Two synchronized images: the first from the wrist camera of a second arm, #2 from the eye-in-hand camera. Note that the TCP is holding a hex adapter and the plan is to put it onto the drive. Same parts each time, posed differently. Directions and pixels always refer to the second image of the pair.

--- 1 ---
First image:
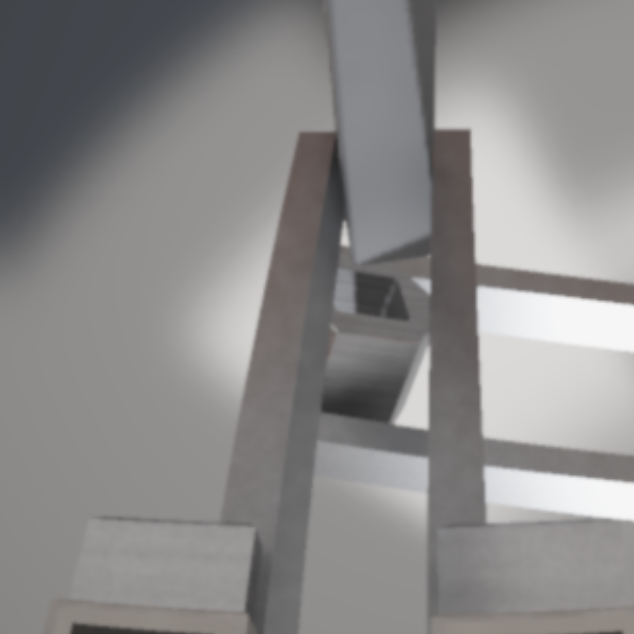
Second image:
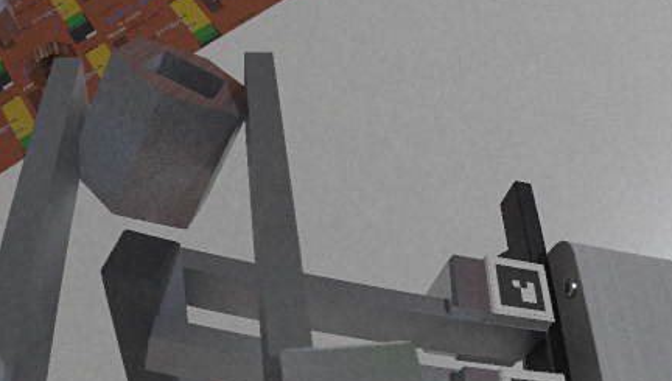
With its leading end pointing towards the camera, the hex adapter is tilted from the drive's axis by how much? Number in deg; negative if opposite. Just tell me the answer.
+11
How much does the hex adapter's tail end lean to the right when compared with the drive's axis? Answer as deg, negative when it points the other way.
+27
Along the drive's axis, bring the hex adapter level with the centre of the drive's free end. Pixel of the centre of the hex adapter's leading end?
(146,240)

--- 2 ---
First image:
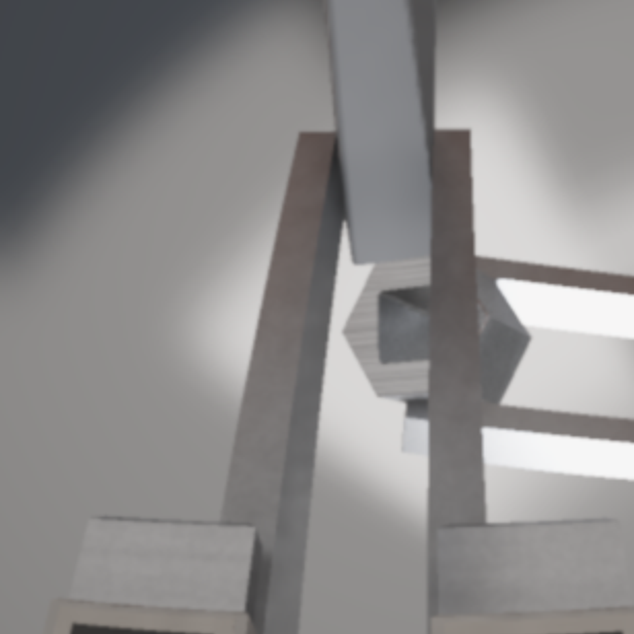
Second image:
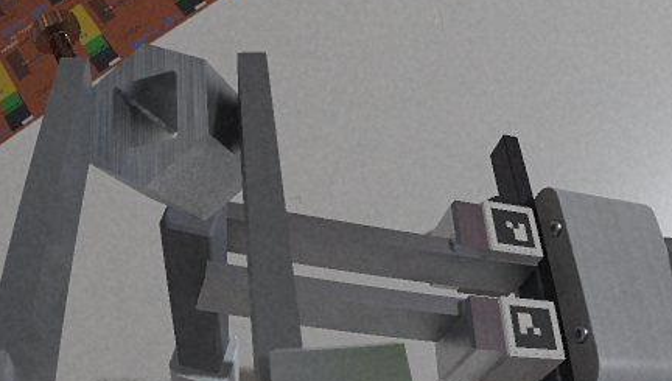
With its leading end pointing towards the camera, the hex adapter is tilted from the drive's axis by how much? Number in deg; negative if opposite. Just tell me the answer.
-22
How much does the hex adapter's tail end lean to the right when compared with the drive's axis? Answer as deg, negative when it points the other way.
-25
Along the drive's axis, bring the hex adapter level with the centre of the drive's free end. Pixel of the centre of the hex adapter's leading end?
(205,220)

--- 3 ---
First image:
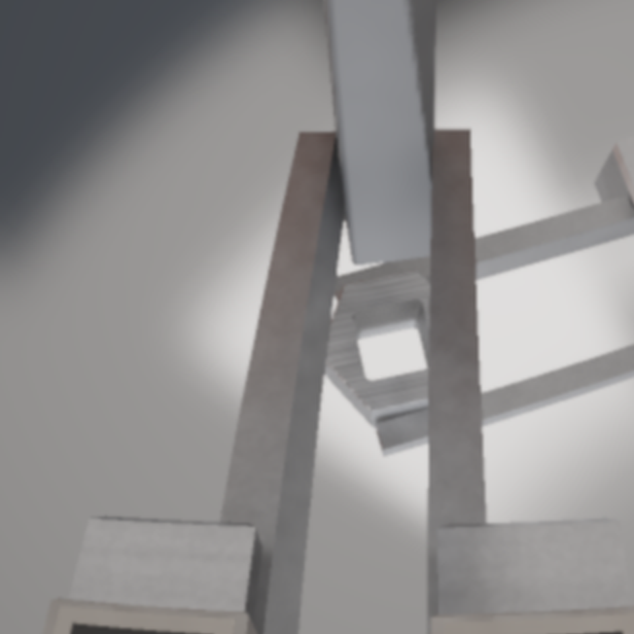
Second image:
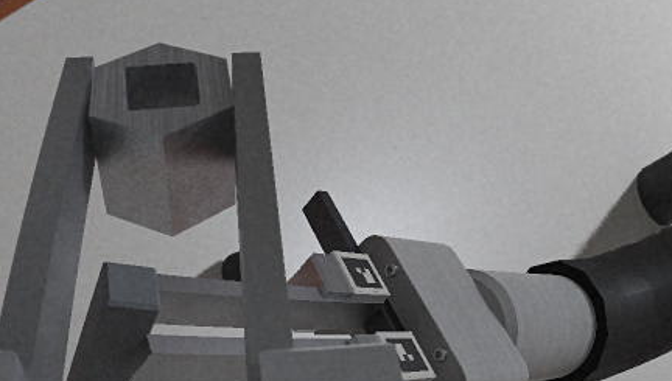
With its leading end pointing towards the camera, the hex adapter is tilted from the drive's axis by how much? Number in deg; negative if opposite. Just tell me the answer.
-8
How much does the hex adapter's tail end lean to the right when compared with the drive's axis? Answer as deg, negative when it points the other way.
-19
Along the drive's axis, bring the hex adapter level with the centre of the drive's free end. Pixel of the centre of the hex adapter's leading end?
(132,283)
